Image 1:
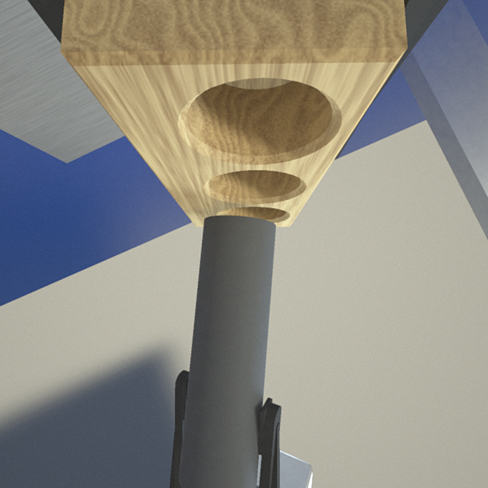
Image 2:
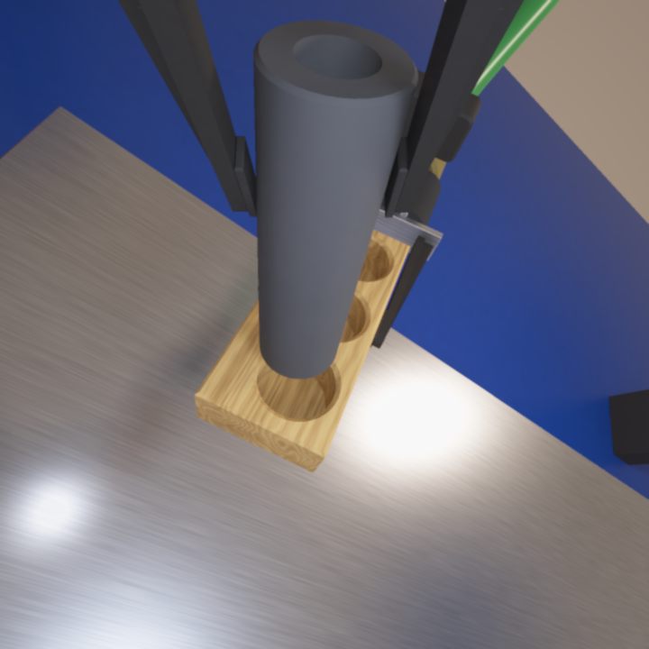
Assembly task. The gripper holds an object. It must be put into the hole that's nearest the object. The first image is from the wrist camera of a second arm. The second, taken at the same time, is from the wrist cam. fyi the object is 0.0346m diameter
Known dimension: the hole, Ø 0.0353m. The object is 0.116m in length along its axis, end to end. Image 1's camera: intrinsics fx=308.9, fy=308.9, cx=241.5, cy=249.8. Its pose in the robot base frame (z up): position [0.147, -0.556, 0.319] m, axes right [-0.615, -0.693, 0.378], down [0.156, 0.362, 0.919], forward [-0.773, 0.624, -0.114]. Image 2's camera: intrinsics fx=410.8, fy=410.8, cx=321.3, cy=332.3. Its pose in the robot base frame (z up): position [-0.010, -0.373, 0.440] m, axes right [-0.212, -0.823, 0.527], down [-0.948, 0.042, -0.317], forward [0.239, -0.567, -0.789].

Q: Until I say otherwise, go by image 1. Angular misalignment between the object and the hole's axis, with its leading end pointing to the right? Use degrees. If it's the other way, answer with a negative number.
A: 5
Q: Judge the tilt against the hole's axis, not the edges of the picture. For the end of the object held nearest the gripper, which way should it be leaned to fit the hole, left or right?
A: right
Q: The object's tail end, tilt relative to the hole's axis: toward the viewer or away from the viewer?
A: Away
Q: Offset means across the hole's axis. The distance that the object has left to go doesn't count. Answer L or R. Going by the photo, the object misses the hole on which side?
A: L
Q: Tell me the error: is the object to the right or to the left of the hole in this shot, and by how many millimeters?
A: To the left, 6.2 millimeters
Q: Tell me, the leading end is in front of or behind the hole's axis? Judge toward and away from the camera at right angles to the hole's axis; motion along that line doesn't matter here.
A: In front
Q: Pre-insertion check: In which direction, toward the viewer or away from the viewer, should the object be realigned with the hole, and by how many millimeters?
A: Away from the viewer, 12.6 mm
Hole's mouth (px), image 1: (252, 217)
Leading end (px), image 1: (240, 223)
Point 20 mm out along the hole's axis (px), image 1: (252, 254)
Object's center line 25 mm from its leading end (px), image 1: (235, 275)
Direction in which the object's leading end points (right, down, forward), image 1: [0.08, -0.99, 0.10]
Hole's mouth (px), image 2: (297, 378)
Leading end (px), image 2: (298, 343)
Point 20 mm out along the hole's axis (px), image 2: (305, 356)
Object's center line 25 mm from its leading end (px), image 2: (303, 311)
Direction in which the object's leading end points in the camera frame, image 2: [-0.12, 0.54, 0.84]
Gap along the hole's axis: 6.2 mm
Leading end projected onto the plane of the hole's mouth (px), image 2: (296, 350)
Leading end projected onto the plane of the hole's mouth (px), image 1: (240, 210)
